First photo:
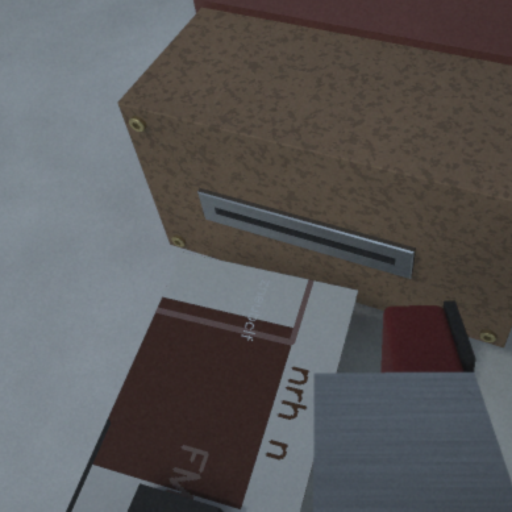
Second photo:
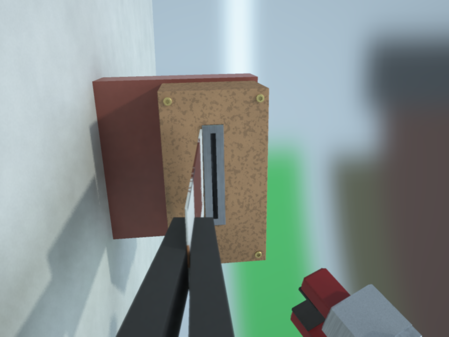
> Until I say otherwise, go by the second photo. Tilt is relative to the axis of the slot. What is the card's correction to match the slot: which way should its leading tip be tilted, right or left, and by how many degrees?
Left, 7 degrees

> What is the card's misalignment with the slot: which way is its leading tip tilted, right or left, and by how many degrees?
Right, 7 degrees

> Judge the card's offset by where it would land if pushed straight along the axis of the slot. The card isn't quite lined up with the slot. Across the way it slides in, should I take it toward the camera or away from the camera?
away

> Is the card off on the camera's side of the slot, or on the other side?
the camera's side

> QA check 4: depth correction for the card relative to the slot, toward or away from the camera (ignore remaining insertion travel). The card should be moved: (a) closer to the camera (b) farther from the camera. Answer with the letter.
b

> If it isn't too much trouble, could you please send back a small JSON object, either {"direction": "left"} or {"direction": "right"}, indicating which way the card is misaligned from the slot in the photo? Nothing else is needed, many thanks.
{"direction": "left"}

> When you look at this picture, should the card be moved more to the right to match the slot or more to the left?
right

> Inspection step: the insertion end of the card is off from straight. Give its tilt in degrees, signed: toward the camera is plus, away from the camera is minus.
5°

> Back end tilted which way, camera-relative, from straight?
Away from the camera.

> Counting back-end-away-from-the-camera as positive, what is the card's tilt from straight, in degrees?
5 degrees
